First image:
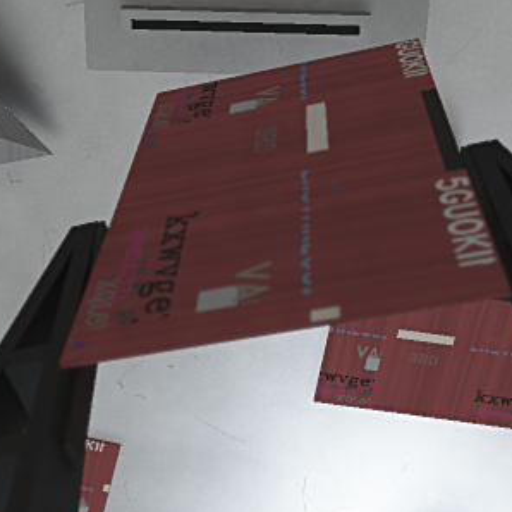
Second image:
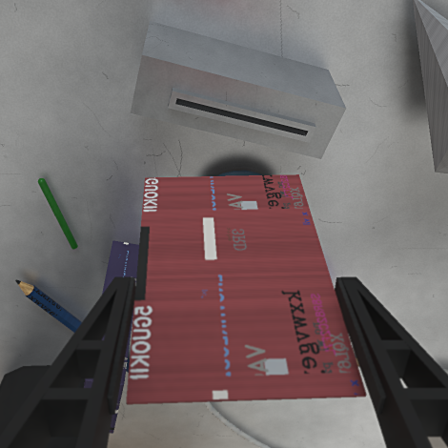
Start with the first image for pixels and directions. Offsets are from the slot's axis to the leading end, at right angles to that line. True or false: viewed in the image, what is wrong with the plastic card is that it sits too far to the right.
True
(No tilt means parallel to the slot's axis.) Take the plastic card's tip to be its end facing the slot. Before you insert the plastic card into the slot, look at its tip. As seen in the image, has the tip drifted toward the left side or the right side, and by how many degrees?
The right side, 2 degrees
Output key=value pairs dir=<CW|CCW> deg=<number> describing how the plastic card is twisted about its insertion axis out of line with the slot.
dir=CCW deg=15
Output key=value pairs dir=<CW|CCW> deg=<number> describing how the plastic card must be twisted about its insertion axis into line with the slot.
dir=CW deg=15
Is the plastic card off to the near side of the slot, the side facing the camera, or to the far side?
near
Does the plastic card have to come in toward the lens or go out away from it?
out
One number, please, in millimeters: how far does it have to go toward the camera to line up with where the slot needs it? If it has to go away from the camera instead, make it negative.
-4.5 mm
